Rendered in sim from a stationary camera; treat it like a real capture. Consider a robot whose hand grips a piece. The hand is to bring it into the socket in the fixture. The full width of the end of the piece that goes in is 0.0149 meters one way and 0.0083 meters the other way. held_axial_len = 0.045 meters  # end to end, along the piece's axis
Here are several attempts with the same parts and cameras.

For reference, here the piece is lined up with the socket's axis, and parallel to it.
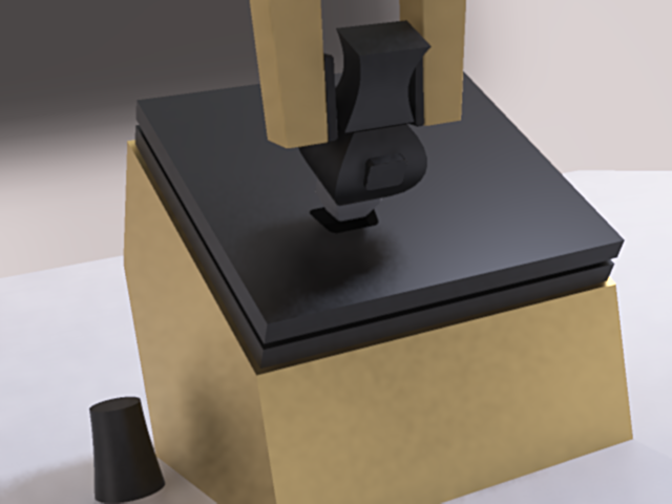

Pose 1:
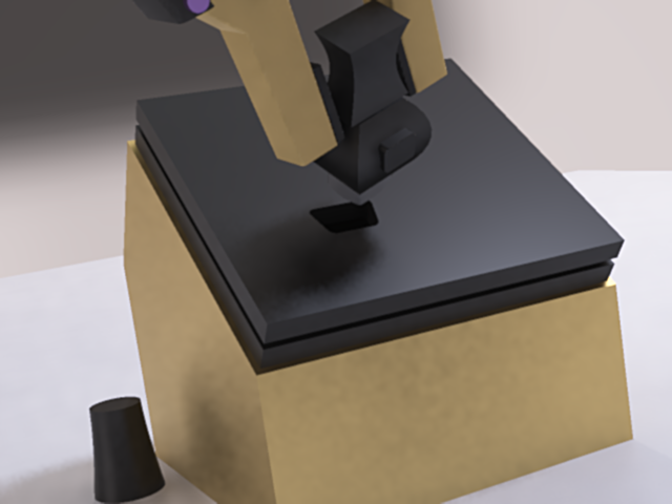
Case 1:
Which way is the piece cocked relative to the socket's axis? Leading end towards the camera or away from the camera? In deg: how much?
Away, 6 degrees
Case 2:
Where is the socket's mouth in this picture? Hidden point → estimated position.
(347, 216)
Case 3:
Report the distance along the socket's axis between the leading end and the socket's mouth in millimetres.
4.2 mm

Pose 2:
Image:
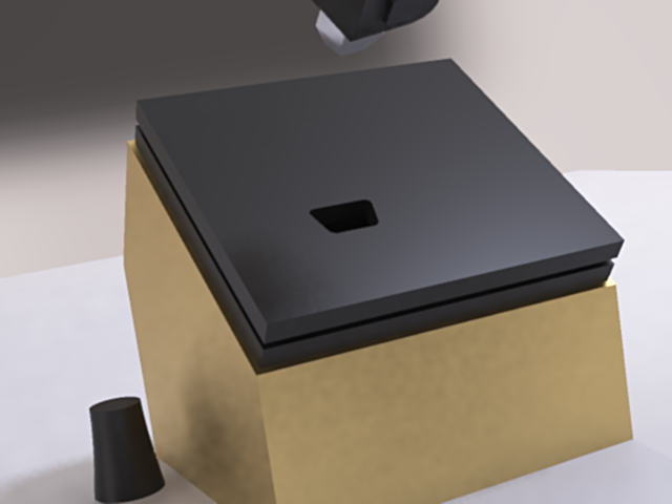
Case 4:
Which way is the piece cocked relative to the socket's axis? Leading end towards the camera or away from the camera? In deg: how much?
Away, 8 degrees
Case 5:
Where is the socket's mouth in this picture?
(347, 216)
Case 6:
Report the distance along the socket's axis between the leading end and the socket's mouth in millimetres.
37.0 mm

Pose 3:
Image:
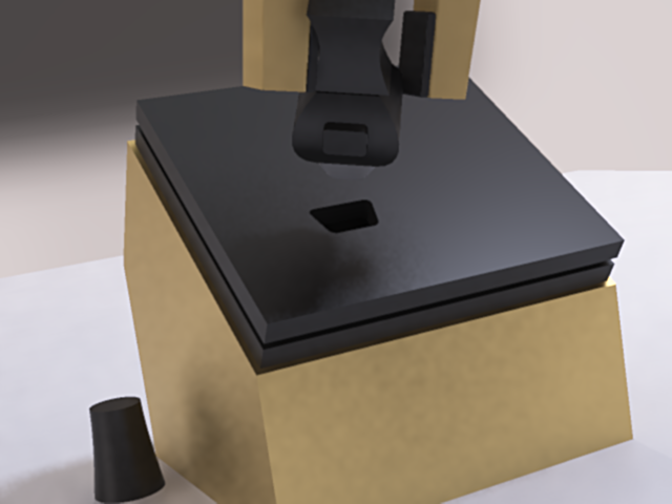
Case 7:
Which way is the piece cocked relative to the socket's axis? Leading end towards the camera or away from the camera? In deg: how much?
Away, 9 degrees
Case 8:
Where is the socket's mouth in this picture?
(347, 216)
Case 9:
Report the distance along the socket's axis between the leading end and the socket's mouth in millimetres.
11.8 mm

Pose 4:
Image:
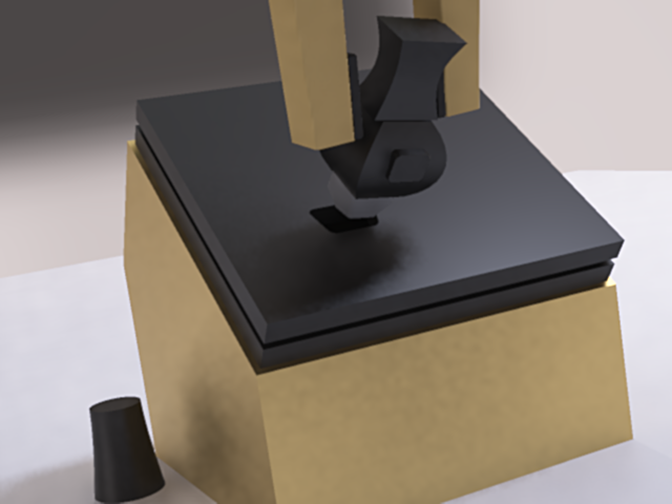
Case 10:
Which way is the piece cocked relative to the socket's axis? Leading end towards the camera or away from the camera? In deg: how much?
Towards, 8 degrees
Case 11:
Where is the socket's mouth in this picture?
(347, 216)
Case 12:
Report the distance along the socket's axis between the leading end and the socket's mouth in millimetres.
3.0 mm

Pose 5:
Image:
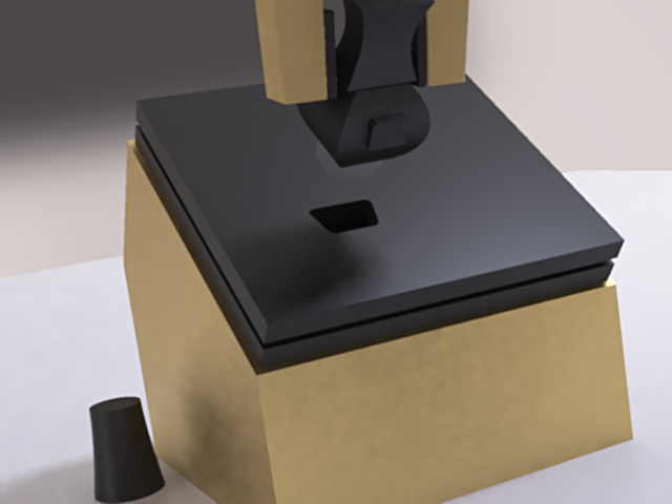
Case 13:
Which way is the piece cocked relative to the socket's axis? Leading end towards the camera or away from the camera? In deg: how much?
0 degrees
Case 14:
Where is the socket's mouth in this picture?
(347, 216)
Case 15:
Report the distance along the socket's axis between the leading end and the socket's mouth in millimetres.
10.3 mm

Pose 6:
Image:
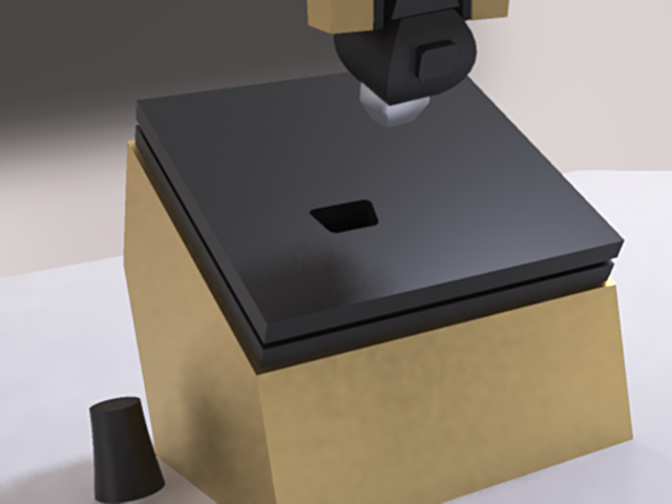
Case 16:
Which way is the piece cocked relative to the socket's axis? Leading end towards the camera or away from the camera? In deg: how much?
Towards, 3 degrees
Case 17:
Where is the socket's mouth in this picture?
(347, 216)
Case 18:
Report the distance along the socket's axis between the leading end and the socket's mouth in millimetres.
26.1 mm

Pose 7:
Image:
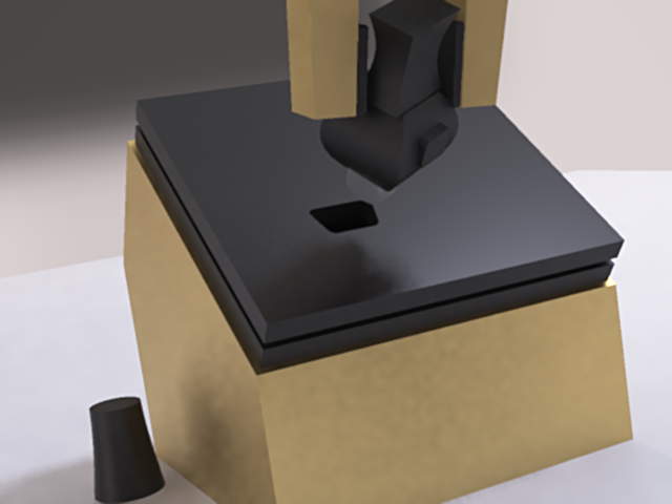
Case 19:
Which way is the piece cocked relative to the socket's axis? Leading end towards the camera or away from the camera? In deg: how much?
Away, 1 degree
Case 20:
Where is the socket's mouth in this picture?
(347, 216)
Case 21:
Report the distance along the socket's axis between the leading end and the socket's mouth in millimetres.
10.8 mm
